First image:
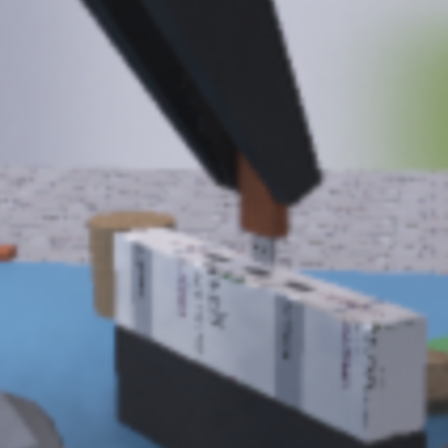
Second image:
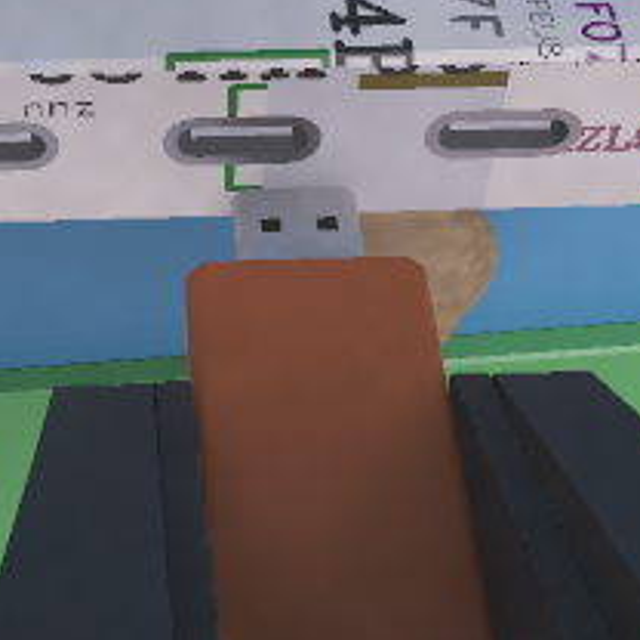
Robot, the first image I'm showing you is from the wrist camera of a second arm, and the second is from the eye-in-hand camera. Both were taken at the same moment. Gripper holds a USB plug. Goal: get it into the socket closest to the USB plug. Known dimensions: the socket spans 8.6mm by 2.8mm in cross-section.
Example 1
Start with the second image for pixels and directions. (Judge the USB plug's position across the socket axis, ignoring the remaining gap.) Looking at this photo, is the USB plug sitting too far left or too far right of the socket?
It's sitting too far right.
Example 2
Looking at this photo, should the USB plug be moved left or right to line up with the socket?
It should be moved left.
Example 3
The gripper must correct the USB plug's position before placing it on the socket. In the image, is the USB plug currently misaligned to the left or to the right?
To the right
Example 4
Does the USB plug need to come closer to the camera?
Yes.
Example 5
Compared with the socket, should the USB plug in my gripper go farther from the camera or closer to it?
It should go closer to the camera.
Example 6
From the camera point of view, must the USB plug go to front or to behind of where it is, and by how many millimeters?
To front, 4.7 mm
